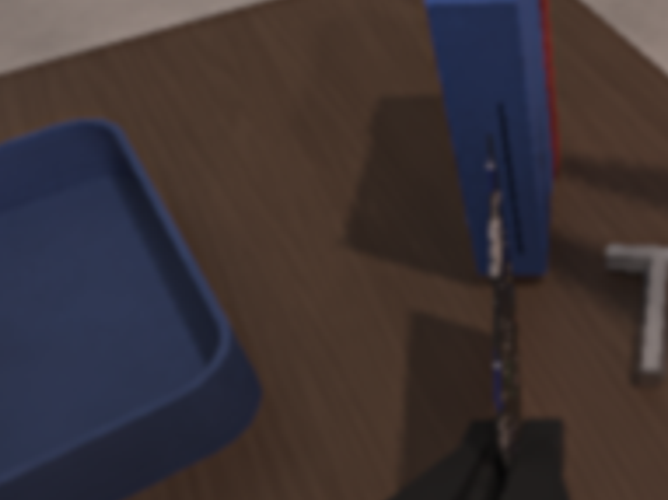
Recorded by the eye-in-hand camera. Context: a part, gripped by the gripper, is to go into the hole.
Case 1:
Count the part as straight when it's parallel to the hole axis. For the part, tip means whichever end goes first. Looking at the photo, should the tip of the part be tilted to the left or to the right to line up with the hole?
To the right.
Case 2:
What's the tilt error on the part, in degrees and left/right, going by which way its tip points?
5.8° left
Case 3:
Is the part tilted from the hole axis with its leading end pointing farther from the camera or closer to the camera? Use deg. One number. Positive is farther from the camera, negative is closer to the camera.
2.5
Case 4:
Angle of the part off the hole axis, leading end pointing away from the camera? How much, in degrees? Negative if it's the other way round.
2.5
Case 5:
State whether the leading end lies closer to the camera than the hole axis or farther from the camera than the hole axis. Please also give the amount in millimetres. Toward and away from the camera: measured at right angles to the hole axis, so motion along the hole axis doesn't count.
Closer, 6.0 mm
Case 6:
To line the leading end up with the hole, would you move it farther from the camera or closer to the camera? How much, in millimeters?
Farther, 6.0 mm
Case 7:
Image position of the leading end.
(502,220)
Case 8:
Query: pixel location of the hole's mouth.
(511,185)
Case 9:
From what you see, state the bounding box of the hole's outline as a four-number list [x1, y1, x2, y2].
[498, 105, 523, 253]
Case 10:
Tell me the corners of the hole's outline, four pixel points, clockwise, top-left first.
(498,106), (503,105), (523,253), (518,253)
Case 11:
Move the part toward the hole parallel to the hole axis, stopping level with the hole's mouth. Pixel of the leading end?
(508,168)
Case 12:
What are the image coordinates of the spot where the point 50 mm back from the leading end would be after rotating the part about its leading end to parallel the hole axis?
(485,371)
